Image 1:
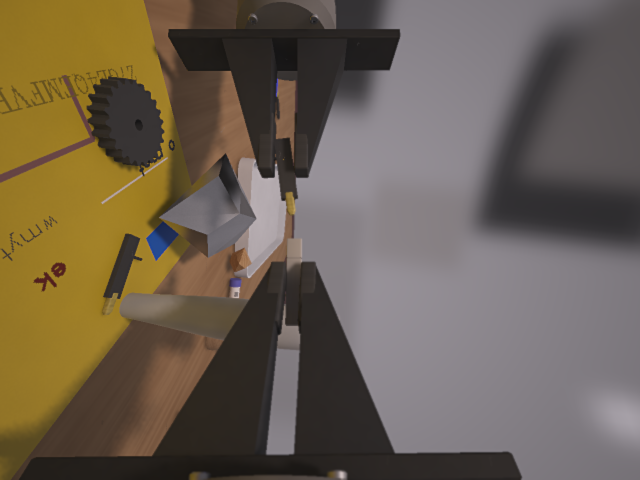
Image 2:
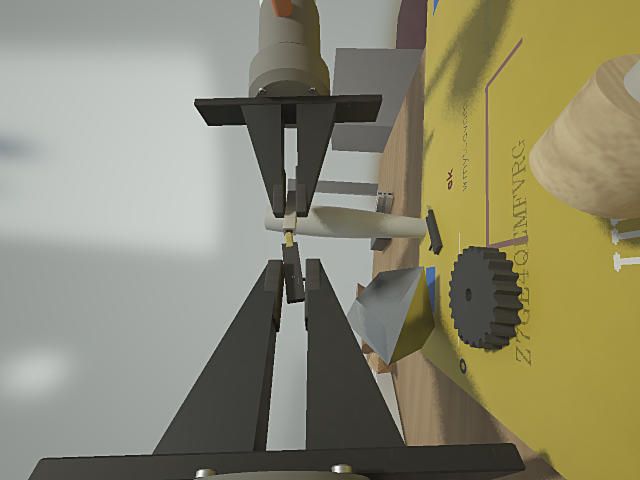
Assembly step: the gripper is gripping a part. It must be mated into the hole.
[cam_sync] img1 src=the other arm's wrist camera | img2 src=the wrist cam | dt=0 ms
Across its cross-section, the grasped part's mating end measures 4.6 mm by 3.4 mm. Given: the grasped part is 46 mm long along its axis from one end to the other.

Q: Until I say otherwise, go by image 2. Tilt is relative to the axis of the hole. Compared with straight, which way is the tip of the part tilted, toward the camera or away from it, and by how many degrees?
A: Toward the camera, 2°

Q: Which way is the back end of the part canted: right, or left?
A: It's canted right.

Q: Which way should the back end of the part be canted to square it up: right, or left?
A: It should be canted left.

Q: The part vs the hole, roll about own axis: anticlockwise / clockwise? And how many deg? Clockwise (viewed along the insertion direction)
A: Unclear from this view: probably between 24 degrees clockwise and 20 degrees anticlockwise. A closer look or another angle would help.

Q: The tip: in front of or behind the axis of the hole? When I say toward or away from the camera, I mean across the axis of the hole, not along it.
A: in front

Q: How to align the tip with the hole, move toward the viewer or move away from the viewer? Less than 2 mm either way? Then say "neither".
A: away

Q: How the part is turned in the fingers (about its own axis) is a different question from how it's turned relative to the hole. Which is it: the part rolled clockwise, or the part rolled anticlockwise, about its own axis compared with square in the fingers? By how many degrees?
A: Can't tell exactly from this view: somewhere between 9 degrees clockwise and 35 degrees anticlockwise. A closer look or another angle would help.

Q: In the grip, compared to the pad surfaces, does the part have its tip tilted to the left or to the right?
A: left
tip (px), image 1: (291, 214)
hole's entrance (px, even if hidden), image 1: (294, 239)
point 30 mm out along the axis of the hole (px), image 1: (295, 188)
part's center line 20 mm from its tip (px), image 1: (287, 180)
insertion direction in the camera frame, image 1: [0.01, 0.98, -0.22]
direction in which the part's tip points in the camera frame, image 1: [0.15, 0.95, -0.27]
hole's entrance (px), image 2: (289, 231)
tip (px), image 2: (288, 233)
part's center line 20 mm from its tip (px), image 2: (291, 258)
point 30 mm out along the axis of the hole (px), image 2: (286, 267)
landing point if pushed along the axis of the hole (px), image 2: (289, 221)
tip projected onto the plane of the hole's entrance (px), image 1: (291, 235)
